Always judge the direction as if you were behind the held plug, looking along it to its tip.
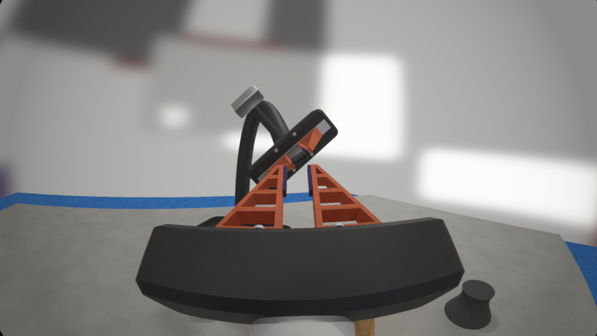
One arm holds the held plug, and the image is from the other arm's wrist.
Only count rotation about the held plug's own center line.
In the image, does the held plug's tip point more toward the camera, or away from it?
Toward

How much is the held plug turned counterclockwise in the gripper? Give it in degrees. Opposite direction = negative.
5.9
